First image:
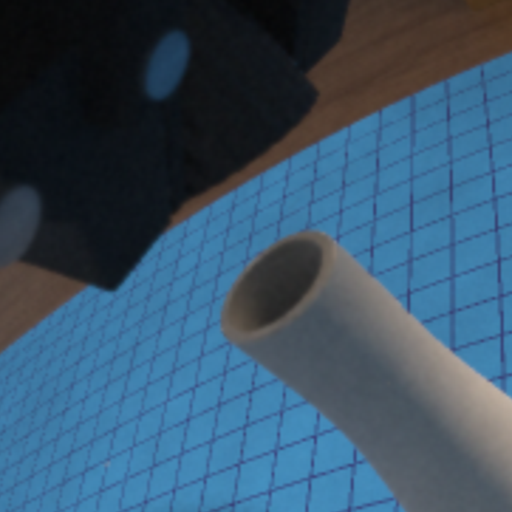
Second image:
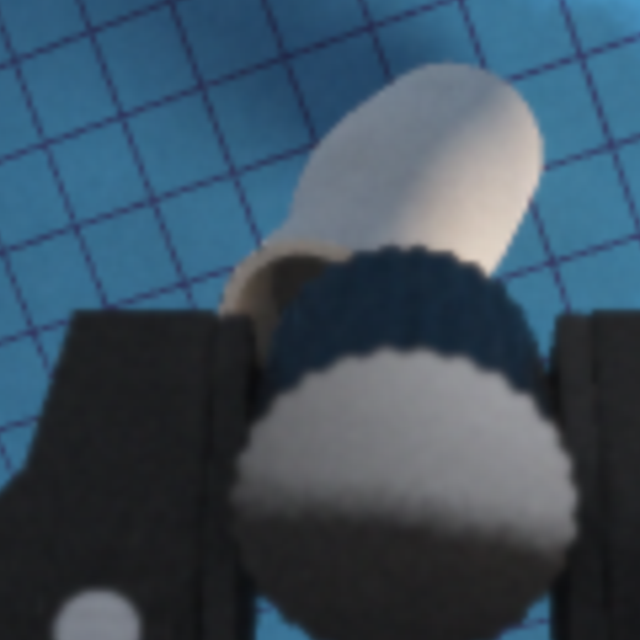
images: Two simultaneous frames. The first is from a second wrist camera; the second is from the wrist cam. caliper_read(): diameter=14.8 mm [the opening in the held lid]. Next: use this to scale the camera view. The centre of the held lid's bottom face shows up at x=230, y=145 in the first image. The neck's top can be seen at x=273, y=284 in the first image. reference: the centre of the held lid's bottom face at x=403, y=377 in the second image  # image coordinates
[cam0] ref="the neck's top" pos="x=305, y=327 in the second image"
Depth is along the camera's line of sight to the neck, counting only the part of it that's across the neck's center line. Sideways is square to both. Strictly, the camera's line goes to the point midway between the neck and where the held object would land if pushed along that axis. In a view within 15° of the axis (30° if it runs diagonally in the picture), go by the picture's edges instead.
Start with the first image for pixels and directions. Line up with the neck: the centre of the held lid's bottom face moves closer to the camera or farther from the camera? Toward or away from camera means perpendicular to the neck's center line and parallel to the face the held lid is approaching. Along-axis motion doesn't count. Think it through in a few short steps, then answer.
The first image: leading end at x=230, y=145, neck at x=273, y=284
The second image: leading end at x=403, y=377, neck at x=305, y=327
Let g be the gap along the axis, d the offset away from the first image's camera, and s the offset to the right in the first image
s ≈ 7.4 mm
In the first image it looks 11.4 mm out along the axis: 0.88 g + 0.47 d - 0.02 s = 11.4
In the second image it looks -1.6 mm out along the axis: 0.36 g - 0.93 d - 0.03 s = -1.6
Solving: g = 10.2 mm, d = 5.4 mm
=> closer
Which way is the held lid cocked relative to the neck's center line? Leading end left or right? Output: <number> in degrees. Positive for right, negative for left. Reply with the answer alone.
-8
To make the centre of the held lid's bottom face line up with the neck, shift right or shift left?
left
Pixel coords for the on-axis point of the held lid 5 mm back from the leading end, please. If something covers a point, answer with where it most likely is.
x=192, y=106
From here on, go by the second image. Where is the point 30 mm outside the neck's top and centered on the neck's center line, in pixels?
x=184, y=473
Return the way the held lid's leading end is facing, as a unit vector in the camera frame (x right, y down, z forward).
[0.00, -0.19, 0.98]
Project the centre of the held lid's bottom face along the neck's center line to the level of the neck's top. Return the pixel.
x=427, y=334
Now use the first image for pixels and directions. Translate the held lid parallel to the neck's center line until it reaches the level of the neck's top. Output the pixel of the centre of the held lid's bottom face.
x=309, y=212
